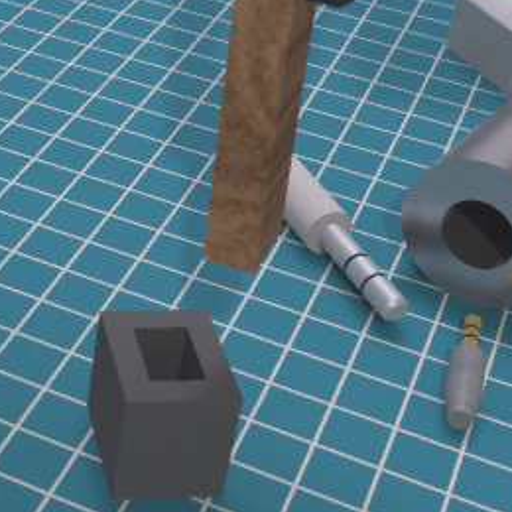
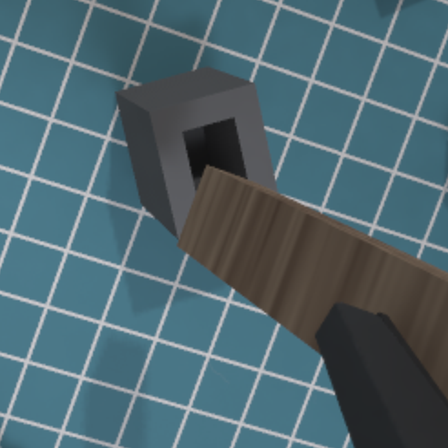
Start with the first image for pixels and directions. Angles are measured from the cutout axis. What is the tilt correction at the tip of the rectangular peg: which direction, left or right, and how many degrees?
Left, 2.7°

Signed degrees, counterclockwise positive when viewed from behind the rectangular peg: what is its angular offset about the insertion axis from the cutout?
-34.9

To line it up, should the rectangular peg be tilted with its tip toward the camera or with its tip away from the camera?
Tilt it 2.3° with its tip toward the camera.

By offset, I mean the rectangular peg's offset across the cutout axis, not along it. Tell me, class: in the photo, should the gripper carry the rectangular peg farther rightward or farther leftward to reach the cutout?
It should carry it farther leftward.

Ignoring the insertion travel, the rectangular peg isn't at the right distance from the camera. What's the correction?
Bring it closer to the camera.
